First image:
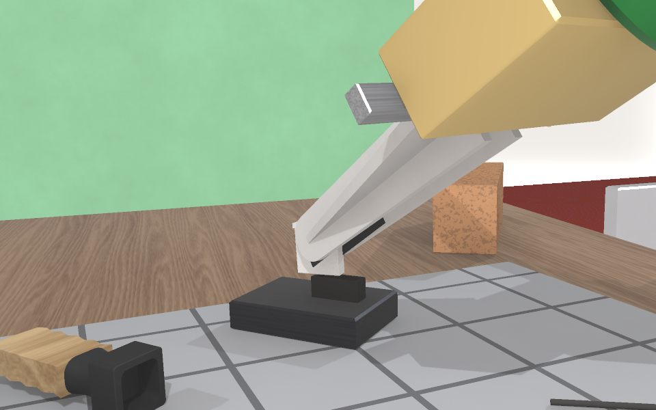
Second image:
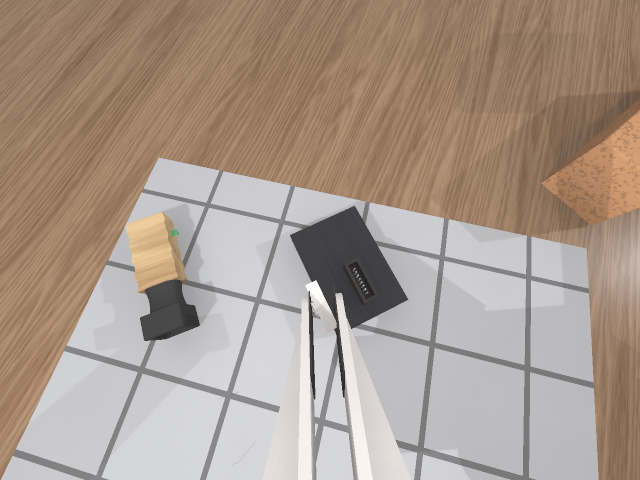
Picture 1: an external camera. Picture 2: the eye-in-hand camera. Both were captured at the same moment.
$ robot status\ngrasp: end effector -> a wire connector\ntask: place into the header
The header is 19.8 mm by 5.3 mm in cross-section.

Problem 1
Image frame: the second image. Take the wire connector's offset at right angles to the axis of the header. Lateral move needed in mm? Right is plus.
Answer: 20.0 mm

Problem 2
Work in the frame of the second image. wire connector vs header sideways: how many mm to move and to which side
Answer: 20.0 mm, right

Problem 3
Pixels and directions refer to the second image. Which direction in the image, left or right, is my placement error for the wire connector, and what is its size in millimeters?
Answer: Left, 20.0 mm

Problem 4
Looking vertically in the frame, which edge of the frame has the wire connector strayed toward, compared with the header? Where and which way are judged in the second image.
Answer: The bottom edge

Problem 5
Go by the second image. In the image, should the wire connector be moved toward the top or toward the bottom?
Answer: Top

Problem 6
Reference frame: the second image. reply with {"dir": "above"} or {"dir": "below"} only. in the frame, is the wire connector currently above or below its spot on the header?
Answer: {"dir": "below"}

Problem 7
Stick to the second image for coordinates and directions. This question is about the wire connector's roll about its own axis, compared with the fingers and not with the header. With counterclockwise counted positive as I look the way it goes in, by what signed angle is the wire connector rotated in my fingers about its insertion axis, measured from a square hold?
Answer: 22°
